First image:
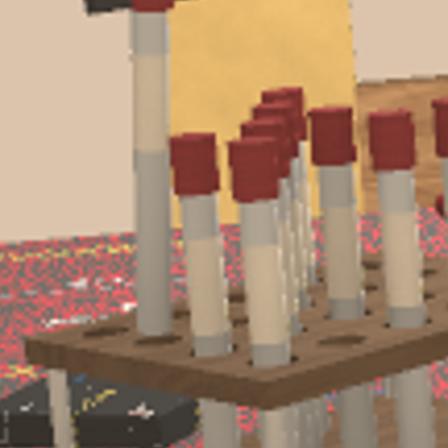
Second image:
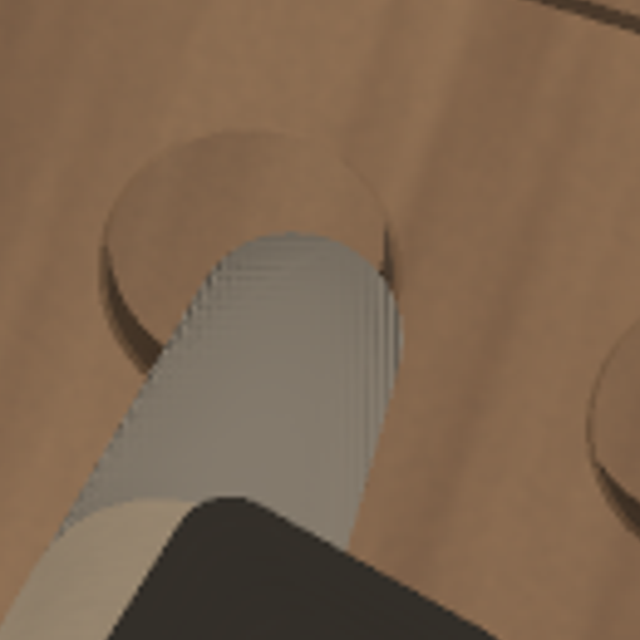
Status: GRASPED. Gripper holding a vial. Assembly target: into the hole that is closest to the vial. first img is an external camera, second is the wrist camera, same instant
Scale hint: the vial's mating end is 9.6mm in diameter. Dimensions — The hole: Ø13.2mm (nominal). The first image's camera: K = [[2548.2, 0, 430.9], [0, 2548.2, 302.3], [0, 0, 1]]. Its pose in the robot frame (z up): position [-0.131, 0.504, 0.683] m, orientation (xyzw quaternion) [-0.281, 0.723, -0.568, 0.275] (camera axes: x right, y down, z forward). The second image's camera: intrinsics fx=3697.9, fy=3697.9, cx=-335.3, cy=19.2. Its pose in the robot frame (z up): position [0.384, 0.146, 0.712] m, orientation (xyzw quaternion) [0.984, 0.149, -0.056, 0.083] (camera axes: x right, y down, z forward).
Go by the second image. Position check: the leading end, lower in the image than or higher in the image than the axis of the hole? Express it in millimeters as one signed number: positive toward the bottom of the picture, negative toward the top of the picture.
2.3
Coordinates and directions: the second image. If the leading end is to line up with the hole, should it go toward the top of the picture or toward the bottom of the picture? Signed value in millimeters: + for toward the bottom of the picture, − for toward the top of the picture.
-2.3
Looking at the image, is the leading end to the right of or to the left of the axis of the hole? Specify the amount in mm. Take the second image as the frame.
2.2 mm right
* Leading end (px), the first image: (154, 330)
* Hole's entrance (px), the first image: (157, 340)
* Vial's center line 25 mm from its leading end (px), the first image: (153, 239)
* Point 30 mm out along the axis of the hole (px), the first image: (145, 228)
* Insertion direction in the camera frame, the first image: [0.08, 0.98, 0.20]
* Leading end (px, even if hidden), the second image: (297, 331)
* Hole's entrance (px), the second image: (248, 271)
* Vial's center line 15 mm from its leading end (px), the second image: (265, 405)
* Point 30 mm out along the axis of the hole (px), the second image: (263, 438)
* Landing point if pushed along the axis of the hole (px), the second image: (295, 321)
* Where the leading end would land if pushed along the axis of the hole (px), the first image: (155, 338)
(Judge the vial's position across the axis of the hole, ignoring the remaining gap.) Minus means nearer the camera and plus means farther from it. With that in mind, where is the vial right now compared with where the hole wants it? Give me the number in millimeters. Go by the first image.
+3.2 mm
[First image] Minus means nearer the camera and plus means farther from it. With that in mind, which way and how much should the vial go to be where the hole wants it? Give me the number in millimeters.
-3.2 mm
